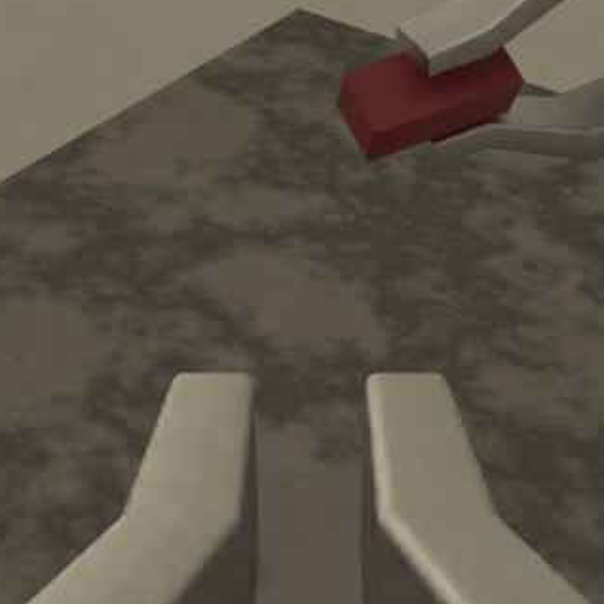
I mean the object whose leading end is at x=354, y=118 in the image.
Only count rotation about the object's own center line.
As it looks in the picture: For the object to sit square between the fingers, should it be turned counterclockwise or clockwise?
counterclockwise
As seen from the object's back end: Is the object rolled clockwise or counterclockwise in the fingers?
counterclockwise
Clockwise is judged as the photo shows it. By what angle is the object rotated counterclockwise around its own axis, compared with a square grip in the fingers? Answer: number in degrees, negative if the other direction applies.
-27
